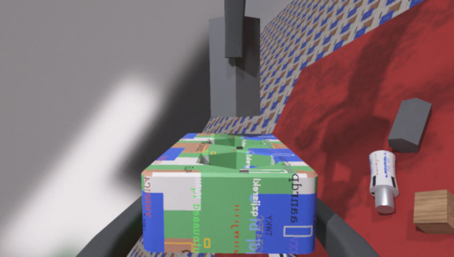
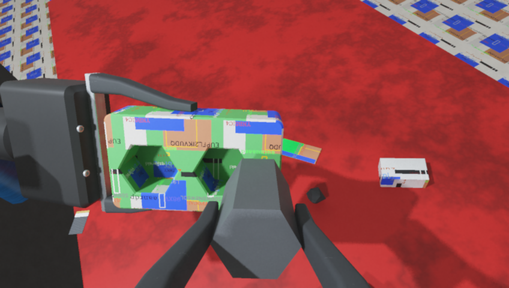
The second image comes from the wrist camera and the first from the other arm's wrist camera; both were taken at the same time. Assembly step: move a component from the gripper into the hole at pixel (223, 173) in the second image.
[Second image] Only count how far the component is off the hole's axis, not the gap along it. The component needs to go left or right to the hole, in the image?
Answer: Left
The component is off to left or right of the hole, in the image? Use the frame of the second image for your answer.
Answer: Right
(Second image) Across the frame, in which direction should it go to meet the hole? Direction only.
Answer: left
